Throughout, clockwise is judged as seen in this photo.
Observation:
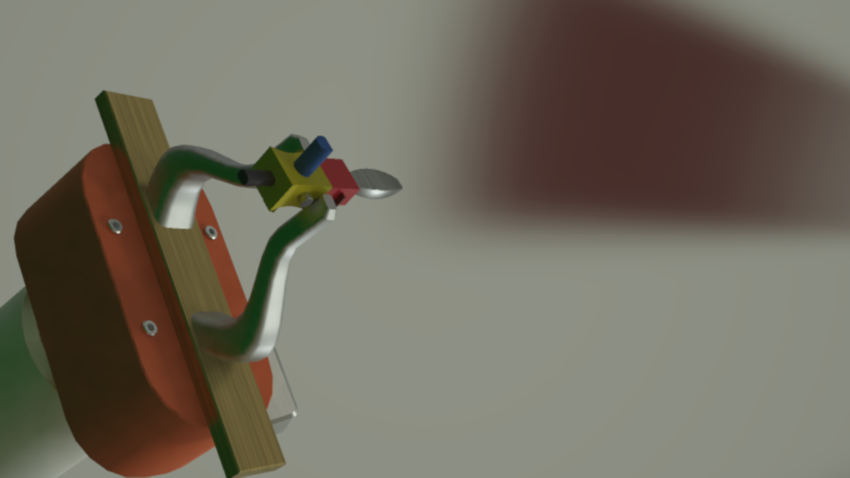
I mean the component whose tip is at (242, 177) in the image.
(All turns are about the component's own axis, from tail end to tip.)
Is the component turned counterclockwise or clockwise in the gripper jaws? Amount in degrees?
Counterclockwise, 8°
